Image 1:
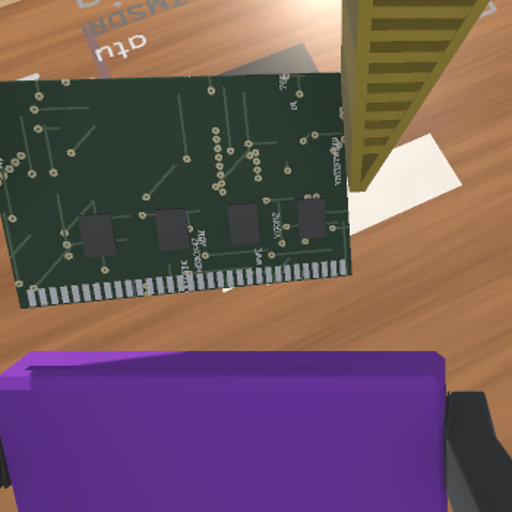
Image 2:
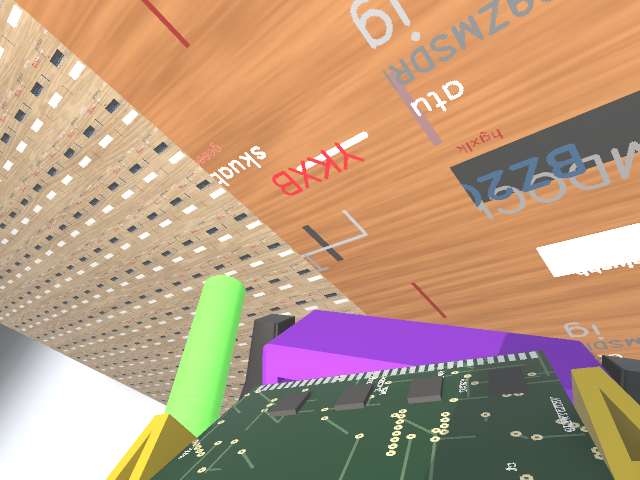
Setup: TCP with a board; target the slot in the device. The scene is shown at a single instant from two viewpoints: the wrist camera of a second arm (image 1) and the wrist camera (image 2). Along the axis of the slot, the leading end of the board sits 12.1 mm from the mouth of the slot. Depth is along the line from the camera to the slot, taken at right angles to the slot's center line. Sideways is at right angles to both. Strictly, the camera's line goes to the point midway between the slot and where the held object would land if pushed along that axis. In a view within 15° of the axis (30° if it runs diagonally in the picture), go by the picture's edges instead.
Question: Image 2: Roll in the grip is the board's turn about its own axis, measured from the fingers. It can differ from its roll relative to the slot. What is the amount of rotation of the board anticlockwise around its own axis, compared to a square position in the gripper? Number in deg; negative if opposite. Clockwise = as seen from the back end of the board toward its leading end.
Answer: 0
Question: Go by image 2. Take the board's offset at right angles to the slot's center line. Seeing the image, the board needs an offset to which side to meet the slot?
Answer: The right
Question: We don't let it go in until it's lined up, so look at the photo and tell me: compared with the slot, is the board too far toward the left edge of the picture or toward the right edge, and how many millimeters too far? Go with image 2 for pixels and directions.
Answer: Toward the left edge, 5.3 mm
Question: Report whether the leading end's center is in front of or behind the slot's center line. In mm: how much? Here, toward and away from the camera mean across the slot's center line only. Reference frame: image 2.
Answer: in front, 11.0 mm
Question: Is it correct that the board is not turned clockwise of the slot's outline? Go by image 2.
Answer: Yes
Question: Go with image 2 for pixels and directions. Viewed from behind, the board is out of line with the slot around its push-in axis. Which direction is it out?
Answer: Counterclockwise
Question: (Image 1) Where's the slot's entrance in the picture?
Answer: (190, 368)
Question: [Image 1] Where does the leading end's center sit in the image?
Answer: (196, 290)
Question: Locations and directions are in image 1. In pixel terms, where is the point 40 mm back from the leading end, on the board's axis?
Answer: (171, 101)
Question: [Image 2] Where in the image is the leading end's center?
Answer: (383, 373)
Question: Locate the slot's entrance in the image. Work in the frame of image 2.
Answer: (396, 401)
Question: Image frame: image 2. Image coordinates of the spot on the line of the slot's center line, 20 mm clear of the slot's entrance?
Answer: (382, 444)
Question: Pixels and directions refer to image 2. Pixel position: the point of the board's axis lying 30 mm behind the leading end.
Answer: (349, 446)
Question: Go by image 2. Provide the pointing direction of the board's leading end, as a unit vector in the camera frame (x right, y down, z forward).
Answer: [0.32, -0.08, 0.94]
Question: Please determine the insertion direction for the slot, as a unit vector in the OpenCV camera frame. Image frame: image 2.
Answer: [0.32, -0.08, 0.94]
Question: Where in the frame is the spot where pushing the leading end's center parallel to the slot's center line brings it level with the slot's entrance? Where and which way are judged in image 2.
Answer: (391, 354)
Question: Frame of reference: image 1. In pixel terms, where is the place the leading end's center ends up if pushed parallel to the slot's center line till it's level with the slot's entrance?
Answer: (202, 341)
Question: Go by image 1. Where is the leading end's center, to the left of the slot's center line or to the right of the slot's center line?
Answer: right
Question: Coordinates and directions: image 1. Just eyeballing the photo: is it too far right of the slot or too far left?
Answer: It's too far right.
